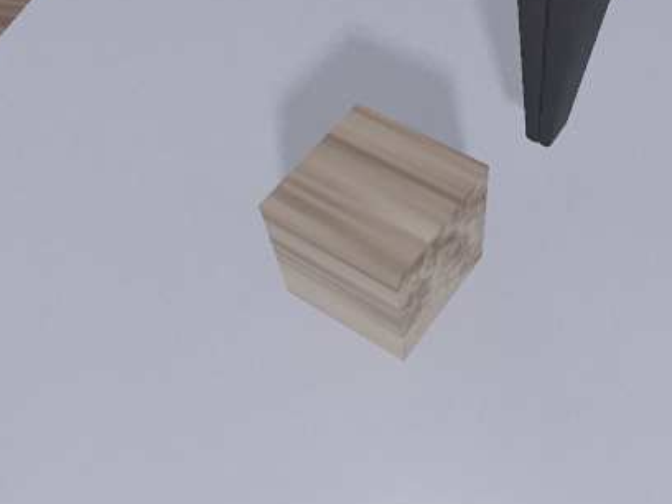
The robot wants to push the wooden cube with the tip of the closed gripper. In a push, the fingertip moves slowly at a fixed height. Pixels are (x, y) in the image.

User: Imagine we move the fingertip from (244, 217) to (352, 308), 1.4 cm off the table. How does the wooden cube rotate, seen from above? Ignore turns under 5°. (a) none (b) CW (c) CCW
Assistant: c
